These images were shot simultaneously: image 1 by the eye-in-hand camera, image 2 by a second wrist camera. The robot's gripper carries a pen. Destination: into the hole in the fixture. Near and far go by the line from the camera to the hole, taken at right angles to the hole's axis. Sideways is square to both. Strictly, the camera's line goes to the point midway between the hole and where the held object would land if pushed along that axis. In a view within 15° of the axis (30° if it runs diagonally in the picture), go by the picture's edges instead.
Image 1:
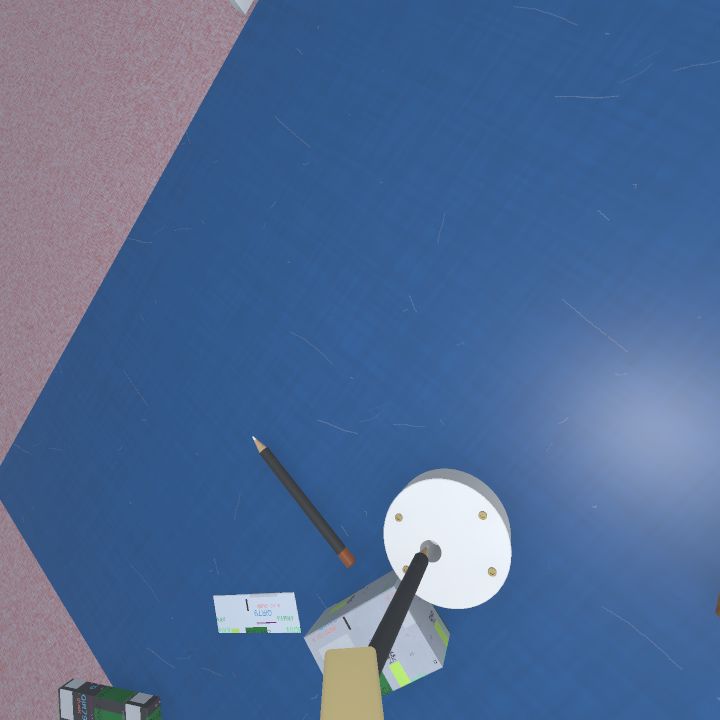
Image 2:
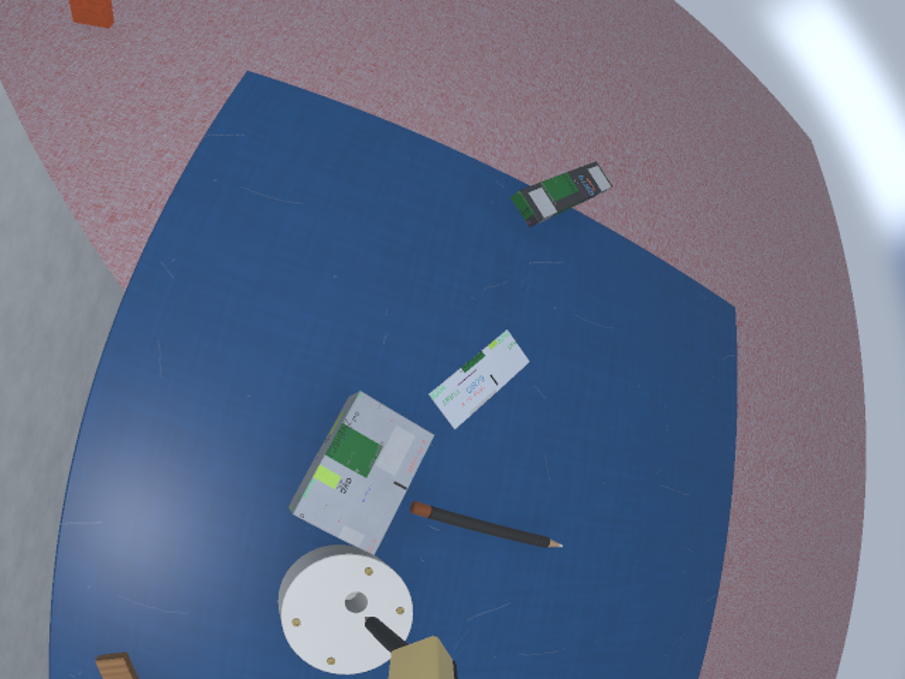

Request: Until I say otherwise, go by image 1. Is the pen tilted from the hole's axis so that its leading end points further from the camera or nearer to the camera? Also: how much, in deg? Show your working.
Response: If it were straight, the pen would be seen about 26° from end-on
It's seen about 32° from end-on
Its tail end leans 32 - 26 = 6° further from the camera, so its leading end points nearer to the camera
So: Nearer, 6 degrees
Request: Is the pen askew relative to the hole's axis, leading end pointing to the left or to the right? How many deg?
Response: 0 degrees
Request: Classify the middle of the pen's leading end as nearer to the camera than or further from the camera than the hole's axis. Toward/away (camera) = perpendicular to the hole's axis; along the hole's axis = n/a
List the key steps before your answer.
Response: Image 1: leading end at [427, 545], hole at [430, 551]
Image 2: leading end at [365, 617], hole at [356, 602]
Let g be the gap along the axis, d the offset away from image 1's camera, and s the offset to the right in image 1
s ≈ -2.5 mm
In image 1 it looks -1.8 mm out along the axis: 0.44 g + 0.9 d + 0.01 s = -1.8
In image 2 it looks 9.1 mm out along the axis: 0.38 g - 0.81 d - 0.45 s = 9.1
Solving: g = 8.2 mm, d = -6.0 mm
So: Nearer
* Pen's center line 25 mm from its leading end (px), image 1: [415, 571]
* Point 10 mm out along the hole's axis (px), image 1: [427, 559]
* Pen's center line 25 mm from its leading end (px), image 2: [378, 629]
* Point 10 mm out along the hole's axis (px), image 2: [360, 608]
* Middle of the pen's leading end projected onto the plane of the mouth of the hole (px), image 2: [361, 612]
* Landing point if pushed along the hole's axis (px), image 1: [430, 539]
